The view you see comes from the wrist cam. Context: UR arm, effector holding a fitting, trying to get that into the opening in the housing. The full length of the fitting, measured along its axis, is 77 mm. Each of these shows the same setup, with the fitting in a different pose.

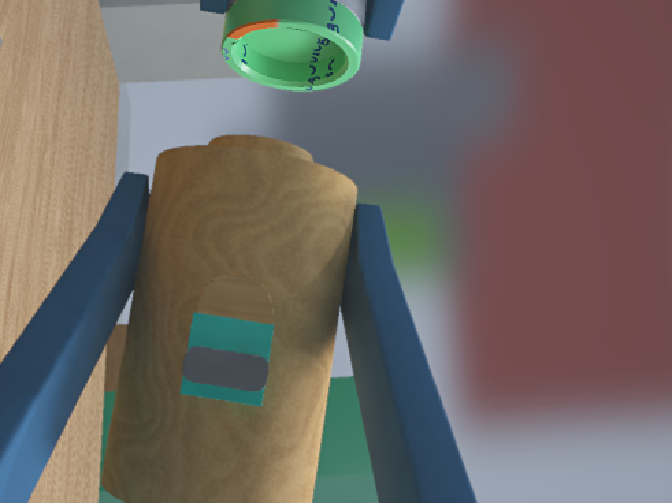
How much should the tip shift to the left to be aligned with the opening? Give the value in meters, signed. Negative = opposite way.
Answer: -0.004

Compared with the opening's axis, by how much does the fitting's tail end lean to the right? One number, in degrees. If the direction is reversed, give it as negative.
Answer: -1.6

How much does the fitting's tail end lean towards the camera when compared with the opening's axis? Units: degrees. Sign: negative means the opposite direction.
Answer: -3.0

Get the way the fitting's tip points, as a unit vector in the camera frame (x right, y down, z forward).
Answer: [0.16, -0.98, 0.08]

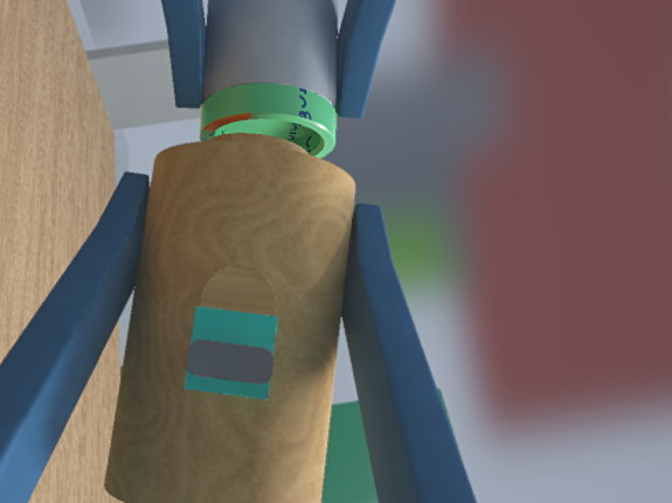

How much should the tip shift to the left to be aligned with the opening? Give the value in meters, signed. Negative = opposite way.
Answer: -0.002

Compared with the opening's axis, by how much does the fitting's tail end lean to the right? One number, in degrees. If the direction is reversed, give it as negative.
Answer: -4.8

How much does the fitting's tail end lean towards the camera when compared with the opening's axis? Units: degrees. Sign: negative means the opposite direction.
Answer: -2.3

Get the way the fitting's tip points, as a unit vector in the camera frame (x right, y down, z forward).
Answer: [0.13, -0.98, 0.13]

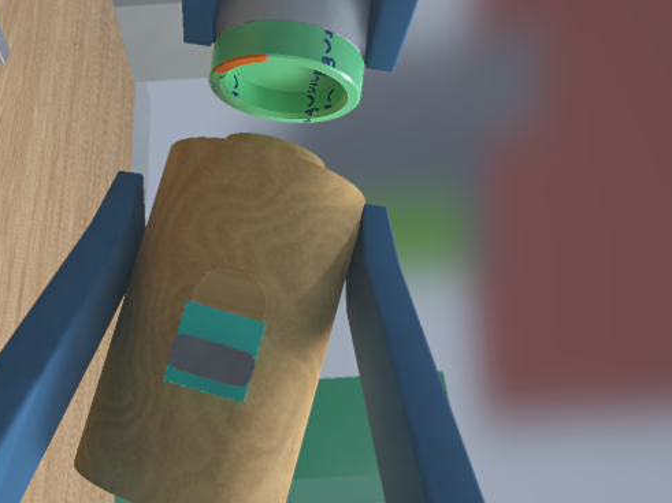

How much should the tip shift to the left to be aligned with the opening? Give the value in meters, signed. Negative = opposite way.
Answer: 0.000

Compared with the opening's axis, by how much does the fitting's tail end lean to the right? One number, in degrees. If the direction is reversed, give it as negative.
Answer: -8.4

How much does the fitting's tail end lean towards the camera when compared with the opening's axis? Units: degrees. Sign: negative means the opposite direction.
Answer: -0.2

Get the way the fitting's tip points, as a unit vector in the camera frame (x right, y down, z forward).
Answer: [0.27, -0.96, 0.11]
